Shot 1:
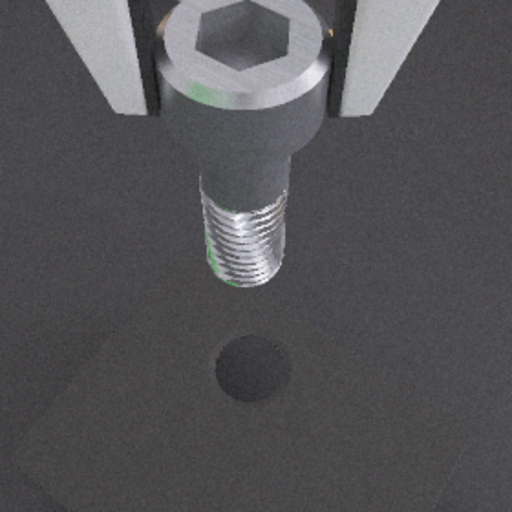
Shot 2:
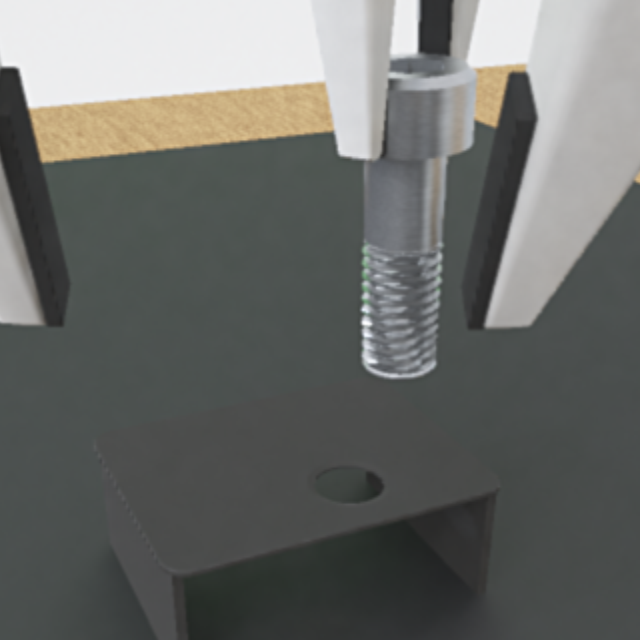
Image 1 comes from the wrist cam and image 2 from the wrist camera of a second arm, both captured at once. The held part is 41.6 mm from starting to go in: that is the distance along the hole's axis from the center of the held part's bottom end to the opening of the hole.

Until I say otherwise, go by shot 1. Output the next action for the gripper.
Tilt the held part's upper end 2.1° left, pivoting on its tip. Shift the held part 1.6 mm left and 14.1 mm to the near side. Then push it straight in.
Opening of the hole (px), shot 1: [249, 367]
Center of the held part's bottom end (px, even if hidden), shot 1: [245, 255]
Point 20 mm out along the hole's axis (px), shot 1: [247, 340]
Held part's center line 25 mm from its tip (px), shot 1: [244, 201]
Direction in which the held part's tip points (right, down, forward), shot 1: [-0.01, 0.56, 0.83]
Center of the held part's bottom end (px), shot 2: [398, 364]
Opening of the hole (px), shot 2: [349, 481]
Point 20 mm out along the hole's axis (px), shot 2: [350, 422]
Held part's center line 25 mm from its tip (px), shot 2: [401, 275]
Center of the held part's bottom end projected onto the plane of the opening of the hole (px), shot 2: [392, 495]
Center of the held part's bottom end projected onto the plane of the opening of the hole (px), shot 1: [250, 323]
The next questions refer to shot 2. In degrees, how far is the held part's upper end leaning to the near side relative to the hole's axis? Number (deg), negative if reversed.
1.9
